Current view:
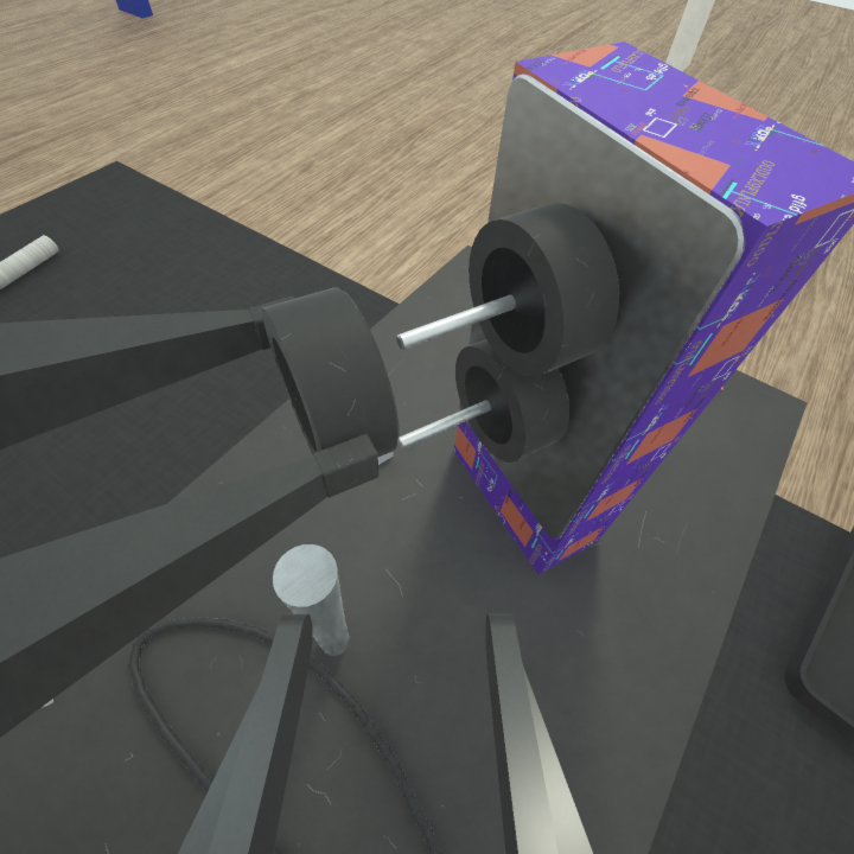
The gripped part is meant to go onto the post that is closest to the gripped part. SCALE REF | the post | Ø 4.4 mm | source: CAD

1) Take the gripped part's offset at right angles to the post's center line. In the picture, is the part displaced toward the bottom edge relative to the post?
Yes

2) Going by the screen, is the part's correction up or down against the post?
The correction is up on the screen.

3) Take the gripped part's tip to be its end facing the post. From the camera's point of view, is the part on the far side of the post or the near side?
The far side

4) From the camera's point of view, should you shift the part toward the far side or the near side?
The near side

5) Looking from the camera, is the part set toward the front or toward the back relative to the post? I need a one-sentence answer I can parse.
It is set toward the back.

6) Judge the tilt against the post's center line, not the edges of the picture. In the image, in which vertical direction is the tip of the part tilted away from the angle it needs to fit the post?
Down

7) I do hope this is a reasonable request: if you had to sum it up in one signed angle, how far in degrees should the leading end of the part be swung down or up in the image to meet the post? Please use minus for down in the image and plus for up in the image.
+1.5°
